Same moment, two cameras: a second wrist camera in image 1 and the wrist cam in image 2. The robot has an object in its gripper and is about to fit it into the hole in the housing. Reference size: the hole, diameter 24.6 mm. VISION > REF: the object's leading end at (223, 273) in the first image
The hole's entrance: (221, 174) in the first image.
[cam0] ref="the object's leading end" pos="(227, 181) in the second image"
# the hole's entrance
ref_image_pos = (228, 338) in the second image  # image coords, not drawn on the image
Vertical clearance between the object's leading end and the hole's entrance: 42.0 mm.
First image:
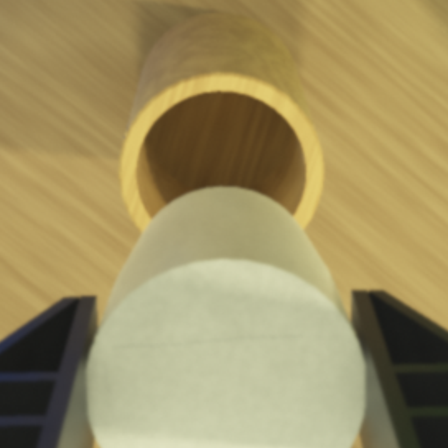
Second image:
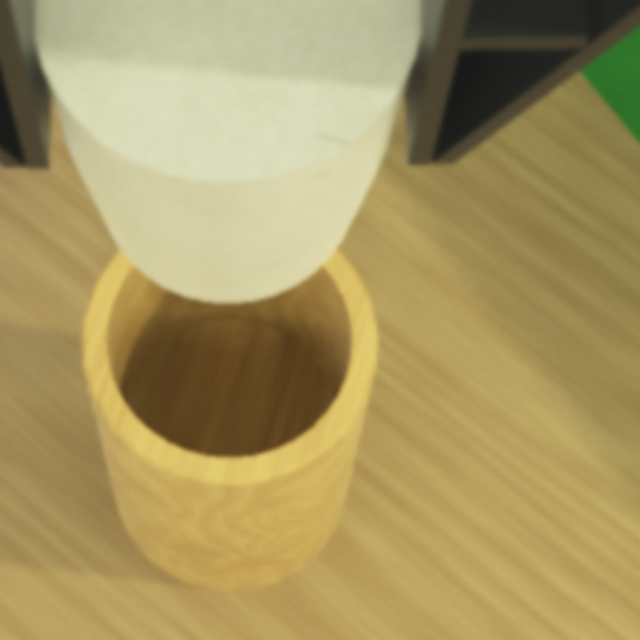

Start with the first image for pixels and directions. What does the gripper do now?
It's lined up and straight, so slide it straight in.
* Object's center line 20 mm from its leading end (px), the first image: (225, 342)
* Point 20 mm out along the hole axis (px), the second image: (228, 271)
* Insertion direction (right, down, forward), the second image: [0.07, 0.34, 0.94]
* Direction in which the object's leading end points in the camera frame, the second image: [0.07, 0.34, 0.94]
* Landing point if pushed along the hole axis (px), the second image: (228, 339)
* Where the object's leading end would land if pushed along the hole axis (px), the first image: (221, 174)
